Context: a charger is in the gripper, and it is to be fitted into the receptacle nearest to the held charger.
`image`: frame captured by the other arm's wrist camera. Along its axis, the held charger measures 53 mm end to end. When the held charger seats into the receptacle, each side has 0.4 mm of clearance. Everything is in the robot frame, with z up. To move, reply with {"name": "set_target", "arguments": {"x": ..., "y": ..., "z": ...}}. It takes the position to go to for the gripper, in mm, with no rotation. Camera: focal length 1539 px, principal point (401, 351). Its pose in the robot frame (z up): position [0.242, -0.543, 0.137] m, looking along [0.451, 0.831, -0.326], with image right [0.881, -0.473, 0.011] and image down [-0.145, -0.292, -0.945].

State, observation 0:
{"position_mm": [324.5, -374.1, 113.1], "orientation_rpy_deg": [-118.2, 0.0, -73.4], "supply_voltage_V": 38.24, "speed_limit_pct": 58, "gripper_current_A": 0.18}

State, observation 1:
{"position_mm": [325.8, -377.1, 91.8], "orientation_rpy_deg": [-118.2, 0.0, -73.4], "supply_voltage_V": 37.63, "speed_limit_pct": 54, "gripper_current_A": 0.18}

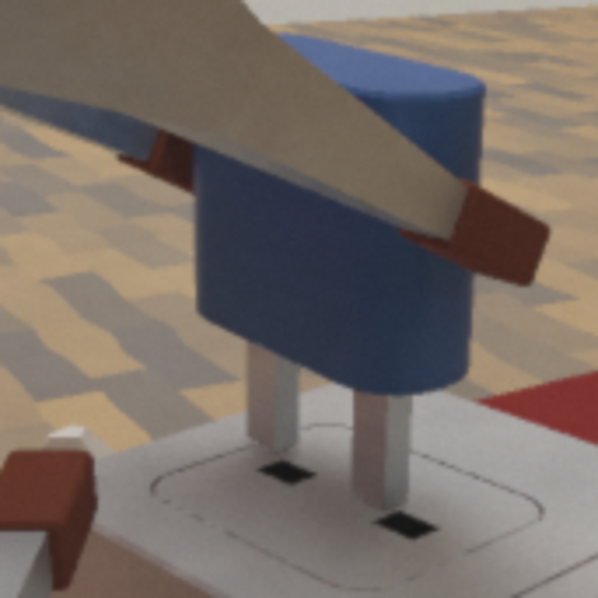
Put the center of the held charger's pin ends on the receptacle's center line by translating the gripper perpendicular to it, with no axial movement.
{"name": "set_target", "arguments": {"x": 325.2, "y": -384.4, "z": 91.8}}
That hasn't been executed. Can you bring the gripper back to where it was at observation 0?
{"name": "set_target", "arguments": {"x": 324.5, "y": -374.1, "z": 113.1}}
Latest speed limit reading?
54%
